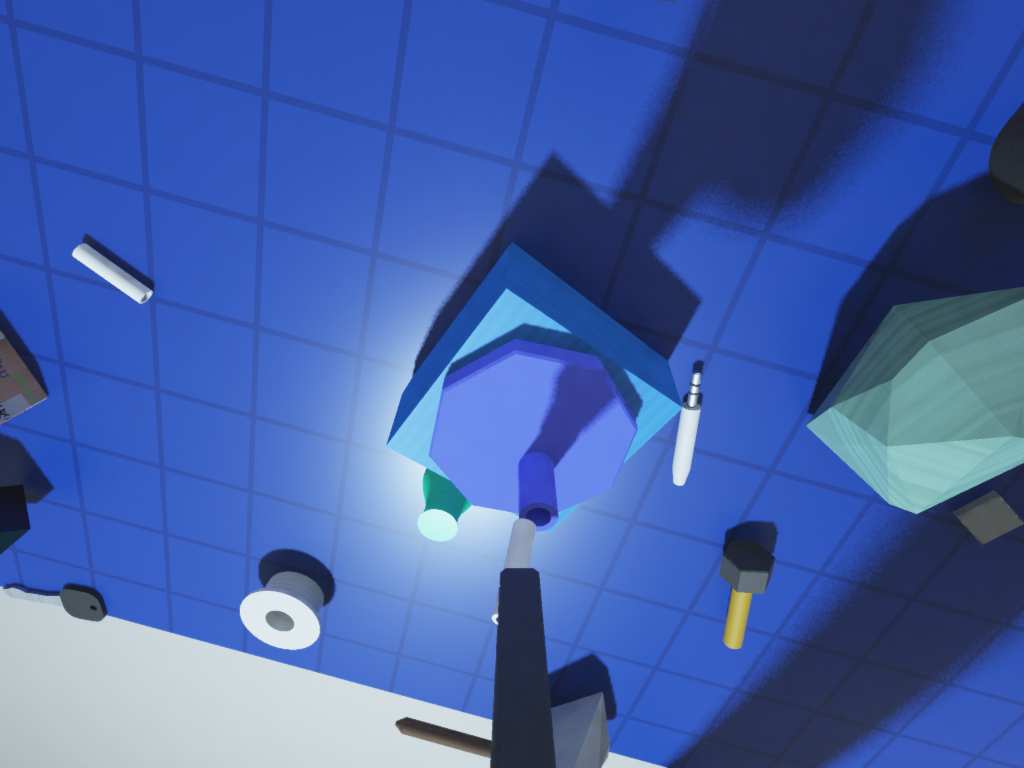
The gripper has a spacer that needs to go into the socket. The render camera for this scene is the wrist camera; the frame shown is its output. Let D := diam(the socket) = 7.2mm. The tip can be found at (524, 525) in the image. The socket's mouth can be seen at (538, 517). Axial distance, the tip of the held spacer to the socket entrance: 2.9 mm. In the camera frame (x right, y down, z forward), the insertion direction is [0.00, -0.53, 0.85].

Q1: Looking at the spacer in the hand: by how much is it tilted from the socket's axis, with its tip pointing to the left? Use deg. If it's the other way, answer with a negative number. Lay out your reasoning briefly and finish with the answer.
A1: Tip at (524, 525)
10 mm back along its center line: (517, 558)
If it were straight, that would be at (525, 554)
The difference has a component of 7.7 px to the left
At about 3.89 px/mm, that's 7.7 / 3.89 = 2.0 mm
Its tail end leans asin(2.0 / 10) = 12° that way, so its tip points to the right
So: -12

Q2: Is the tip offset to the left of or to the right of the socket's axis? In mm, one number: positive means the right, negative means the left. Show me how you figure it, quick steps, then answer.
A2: Tip at (524, 525), socket at (538, 517)
Gap along the axis ≈ 2.9 mm
Pushed straight in, it lands at (524, 518)
Its miss has a component of 14.1 px to the left
Scale that way ≈ 3.63 px/mm
Offset = 14.1 / 3.63 = 3.9 mm
So: -3.9

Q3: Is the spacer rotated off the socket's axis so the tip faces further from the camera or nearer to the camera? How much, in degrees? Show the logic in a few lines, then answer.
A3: If it were straight, the spacer would be seen about 46° from end-on
It's seen about 56° from end-on
Its tail end leans 56 - 46 = 10° further from the camera, so its tip points nearer to the camera
So: 10° nearer

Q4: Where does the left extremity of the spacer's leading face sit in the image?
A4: (513, 524)

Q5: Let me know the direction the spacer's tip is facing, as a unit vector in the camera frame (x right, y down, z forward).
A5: [0.19, -0.65, 0.74]
